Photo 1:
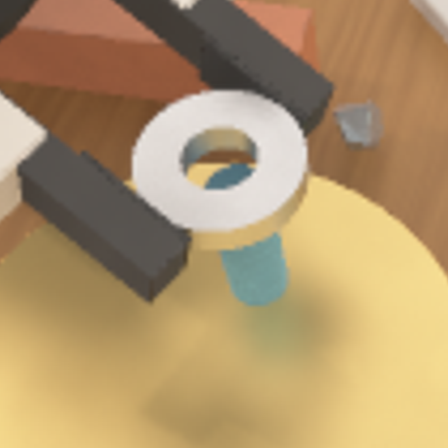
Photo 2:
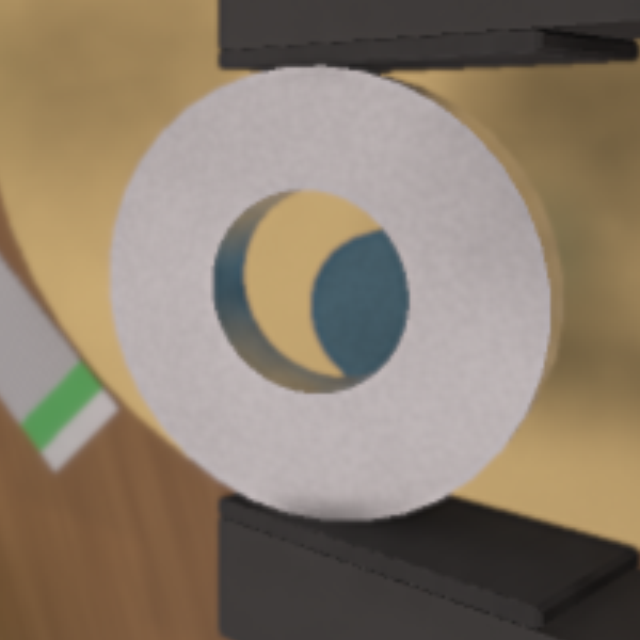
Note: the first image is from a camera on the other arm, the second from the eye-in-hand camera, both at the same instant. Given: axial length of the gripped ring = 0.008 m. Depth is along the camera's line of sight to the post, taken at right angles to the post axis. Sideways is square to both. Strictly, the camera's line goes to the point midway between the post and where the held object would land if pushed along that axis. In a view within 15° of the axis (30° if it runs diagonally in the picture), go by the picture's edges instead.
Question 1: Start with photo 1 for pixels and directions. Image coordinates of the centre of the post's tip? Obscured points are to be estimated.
(236, 191)

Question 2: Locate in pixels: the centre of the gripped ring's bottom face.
(224, 178)

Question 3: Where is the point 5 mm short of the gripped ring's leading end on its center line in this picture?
(221, 165)

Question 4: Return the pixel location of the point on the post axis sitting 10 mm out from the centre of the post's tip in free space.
(229, 165)

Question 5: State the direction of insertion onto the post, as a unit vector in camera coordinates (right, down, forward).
[0.03, 0.50, 0.87]

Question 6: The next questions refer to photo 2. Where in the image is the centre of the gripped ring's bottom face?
(334, 280)

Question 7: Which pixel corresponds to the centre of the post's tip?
(389, 312)

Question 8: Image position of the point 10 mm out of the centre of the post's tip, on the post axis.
(360, 326)

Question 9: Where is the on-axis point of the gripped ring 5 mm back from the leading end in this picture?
(315, 287)

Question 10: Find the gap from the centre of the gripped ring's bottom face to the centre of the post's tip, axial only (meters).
0.011 m

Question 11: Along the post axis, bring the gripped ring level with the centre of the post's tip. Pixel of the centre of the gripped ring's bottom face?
(367, 268)

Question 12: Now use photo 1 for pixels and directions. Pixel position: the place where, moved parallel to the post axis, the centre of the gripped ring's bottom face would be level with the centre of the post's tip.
(232, 207)

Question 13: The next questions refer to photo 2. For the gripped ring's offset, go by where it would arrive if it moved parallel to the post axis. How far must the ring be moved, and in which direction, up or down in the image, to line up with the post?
5 mm down

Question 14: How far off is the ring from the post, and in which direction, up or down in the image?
5 mm up

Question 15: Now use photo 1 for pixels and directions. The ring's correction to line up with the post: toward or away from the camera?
Away

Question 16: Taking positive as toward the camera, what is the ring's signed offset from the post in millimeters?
+4 mm
